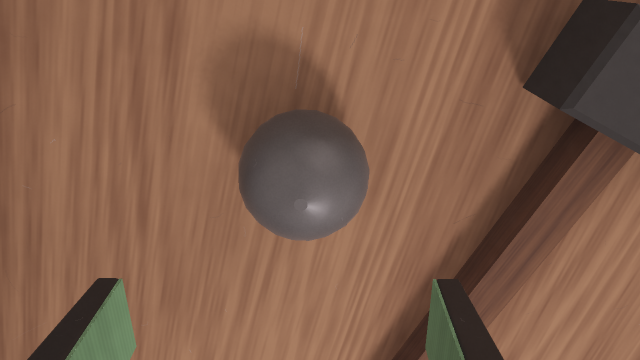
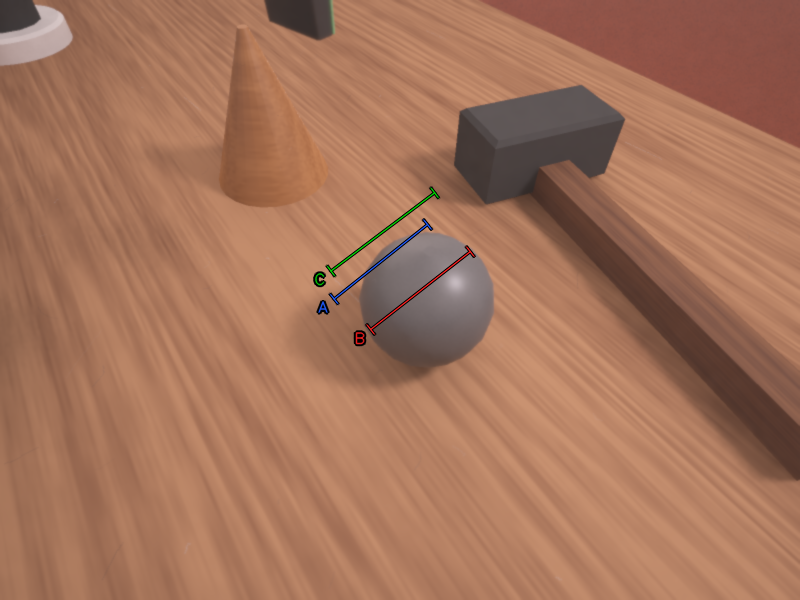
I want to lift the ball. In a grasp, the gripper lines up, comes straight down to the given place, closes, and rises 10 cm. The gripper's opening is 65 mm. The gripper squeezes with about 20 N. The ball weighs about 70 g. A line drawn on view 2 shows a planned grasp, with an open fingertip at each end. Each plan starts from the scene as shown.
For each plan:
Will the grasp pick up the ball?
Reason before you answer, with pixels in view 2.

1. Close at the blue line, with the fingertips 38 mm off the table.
Open fingertips: (334, 298) and (427, 224)
Way in: clear.
The fingers overlap it by 17 mm from their tips.
They meet a corner or a slope.
That's too steep for friction to hold.
Answer: No

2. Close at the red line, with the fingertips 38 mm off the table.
Open fingertips: (370, 329) and (470, 251)
Way in: clear.
The fingers overlap it by 23 mm from their tips.
Width at the pads: 57 mm
Once gripped, the pads press on it about 10° from head-on.
Weight: about 70 g
Center of mass: (426, 299), 1 mm horizontally from the middle of where it's gripped
The pads can hold that.
Answer: Yes
